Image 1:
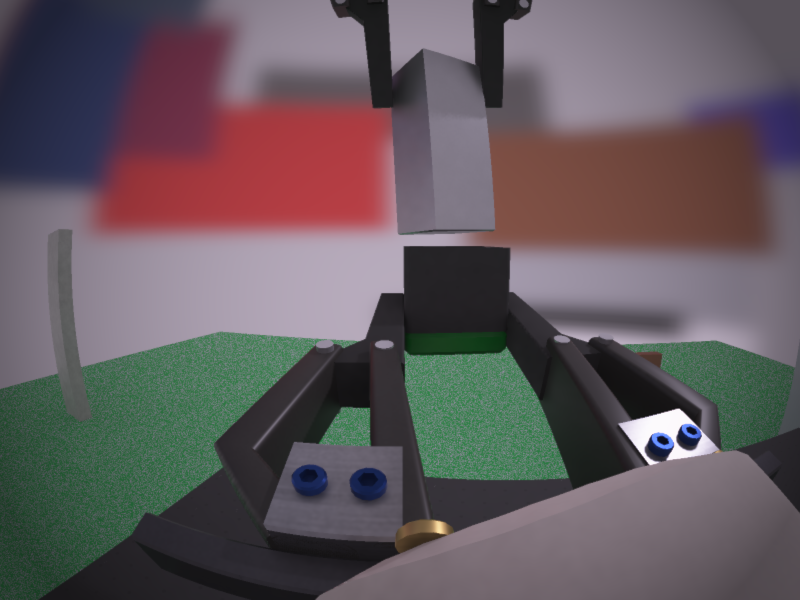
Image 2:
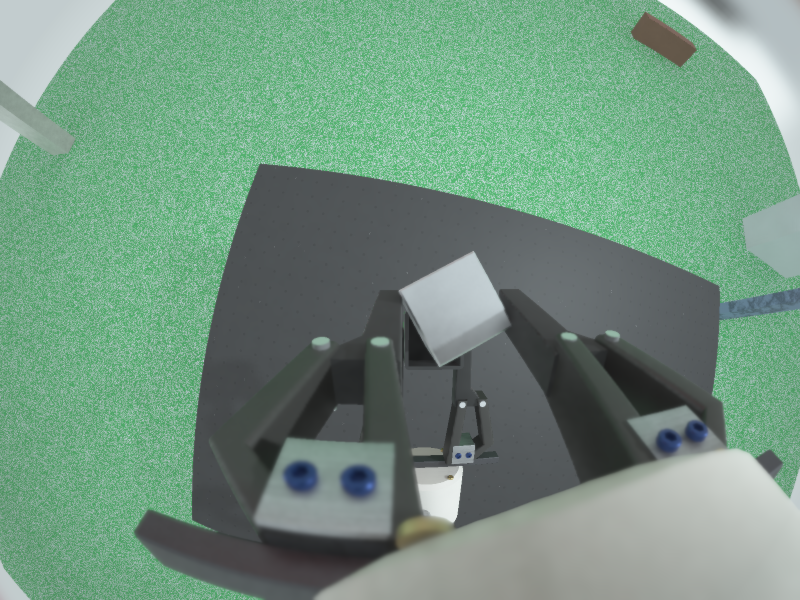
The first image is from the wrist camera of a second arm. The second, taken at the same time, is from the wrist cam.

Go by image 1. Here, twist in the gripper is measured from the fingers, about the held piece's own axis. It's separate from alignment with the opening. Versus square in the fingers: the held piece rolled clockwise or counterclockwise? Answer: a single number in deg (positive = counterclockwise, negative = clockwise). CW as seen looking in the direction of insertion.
28
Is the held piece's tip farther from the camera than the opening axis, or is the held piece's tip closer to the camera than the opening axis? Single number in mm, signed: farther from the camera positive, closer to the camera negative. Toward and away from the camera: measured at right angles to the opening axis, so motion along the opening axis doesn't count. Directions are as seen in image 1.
17
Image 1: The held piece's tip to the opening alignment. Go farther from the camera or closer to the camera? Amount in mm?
Closer, 17 mm
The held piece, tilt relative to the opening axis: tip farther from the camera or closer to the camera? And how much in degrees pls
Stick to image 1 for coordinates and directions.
0 deg
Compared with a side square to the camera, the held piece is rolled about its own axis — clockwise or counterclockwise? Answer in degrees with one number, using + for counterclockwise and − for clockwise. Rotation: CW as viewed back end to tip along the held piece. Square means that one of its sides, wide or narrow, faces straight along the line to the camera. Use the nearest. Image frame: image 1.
36
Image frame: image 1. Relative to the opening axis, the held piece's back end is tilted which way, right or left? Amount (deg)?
Left, 2 deg
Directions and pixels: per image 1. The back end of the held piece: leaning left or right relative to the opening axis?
Left
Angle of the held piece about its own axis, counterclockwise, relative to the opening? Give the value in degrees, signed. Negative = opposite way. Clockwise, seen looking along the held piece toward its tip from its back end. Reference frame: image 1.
28
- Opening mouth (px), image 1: (451, 246)
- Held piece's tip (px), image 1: (445, 232)
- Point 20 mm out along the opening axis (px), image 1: (450, 194)
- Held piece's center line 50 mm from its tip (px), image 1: (438, 124)
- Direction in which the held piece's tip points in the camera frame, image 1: [0.05, 0.98, 0.17]
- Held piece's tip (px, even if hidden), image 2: (436, 311)
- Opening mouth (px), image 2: (435, 340)
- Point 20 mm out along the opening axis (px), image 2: (439, 343)
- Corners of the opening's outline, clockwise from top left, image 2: (408, 313), (461, 313), (460, 365), (408, 366)
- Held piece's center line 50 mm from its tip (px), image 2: (447, 310)
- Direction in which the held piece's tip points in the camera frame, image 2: [0.02, 0.05, 1.00]
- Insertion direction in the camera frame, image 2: [-0.02, 0.04, 1.00]
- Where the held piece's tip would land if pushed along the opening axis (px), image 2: (435, 311)
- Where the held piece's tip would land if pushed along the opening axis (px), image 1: (445, 245)
